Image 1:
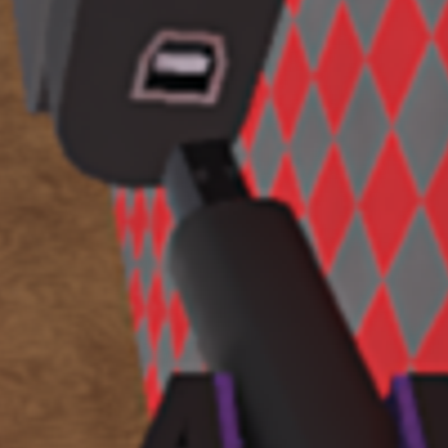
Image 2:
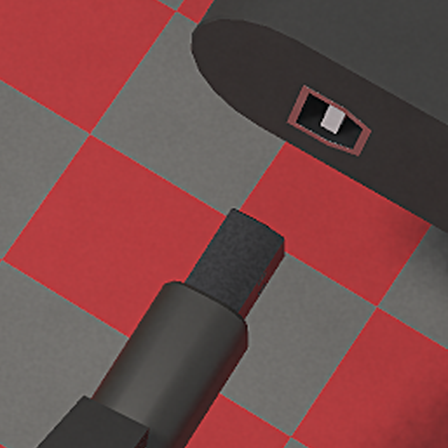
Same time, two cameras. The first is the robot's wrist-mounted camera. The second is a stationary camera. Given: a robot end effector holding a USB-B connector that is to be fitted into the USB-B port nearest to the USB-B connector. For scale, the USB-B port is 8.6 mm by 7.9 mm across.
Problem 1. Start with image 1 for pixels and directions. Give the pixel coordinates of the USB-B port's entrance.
[181, 67]
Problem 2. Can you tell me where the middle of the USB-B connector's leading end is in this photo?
[198, 163]
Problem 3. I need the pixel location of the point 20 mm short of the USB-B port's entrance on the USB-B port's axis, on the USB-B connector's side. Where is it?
[210, 175]
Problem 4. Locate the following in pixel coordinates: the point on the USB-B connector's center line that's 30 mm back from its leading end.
[283, 365]
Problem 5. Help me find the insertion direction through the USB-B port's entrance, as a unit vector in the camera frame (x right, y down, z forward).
[-0.09, -0.75, 0.66]
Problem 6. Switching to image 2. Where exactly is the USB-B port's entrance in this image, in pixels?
[330, 123]
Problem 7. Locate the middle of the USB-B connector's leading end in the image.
[259, 232]
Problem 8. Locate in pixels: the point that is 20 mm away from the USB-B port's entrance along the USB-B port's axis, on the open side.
[249, 248]
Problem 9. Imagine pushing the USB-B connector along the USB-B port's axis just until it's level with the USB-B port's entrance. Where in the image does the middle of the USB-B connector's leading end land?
[331, 119]
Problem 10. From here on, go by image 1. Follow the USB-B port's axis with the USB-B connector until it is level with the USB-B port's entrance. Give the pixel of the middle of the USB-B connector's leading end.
[174, 66]
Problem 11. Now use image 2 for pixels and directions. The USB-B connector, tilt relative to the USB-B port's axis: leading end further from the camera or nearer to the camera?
nearer
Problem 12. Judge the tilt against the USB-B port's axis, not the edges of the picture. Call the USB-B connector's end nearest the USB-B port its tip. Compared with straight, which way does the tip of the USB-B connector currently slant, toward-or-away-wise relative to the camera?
Toward the camera
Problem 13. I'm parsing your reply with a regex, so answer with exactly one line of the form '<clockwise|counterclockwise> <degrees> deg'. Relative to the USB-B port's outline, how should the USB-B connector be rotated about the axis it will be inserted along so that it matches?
clockwise 8 deg
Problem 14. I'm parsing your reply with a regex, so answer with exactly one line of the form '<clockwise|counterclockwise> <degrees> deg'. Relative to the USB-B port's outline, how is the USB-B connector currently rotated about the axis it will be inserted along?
counterclockwise 8 deg
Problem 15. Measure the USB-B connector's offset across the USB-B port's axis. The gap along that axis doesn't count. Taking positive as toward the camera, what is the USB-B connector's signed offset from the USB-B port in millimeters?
+1.0 mm
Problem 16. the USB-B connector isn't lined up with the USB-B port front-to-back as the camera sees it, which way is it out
forward, toward the camera
